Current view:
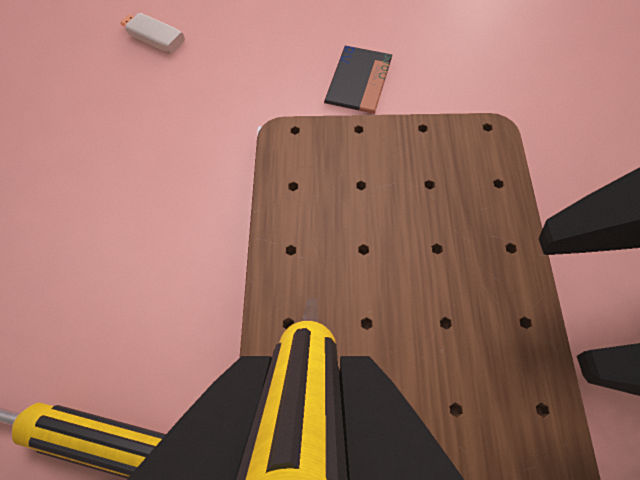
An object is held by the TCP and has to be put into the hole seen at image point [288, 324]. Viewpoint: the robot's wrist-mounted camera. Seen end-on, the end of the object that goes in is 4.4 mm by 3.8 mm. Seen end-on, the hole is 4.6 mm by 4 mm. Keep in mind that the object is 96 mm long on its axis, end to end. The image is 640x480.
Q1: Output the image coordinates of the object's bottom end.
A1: (312, 303)
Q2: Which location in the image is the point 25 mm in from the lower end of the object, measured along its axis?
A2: (309, 328)
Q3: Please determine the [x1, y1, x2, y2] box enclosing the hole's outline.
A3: [282, 318, 293, 329]
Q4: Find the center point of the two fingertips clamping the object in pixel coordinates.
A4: (306, 368)
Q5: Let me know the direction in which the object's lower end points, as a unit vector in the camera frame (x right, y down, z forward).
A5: [0.00, -0.16, 0.99]
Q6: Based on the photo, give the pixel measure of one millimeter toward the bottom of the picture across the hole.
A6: 2.7
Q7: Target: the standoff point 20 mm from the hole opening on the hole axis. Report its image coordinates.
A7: (281, 311)
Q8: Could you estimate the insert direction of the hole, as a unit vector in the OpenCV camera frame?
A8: [0.03, 0.38, 0.92]
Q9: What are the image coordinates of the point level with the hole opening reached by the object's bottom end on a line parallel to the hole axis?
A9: (313, 311)
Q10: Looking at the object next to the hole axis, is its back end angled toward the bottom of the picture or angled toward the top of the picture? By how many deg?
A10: 31.6° down
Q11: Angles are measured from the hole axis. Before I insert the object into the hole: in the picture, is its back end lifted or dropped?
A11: Dropped
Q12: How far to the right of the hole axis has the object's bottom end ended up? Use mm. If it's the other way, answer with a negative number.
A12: 9.3
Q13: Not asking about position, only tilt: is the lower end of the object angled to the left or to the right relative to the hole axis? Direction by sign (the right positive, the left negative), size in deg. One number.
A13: -1.3
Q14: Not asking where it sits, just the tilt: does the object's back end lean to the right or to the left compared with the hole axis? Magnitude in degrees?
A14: 1.3° right
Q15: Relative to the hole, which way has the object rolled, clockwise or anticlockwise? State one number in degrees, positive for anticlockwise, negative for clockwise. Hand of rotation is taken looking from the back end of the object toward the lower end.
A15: -0.4
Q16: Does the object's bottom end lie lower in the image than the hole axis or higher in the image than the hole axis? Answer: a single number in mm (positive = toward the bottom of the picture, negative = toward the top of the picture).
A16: -4.8
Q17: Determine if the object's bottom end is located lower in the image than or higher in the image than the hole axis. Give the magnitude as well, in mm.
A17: 4.8 mm higher
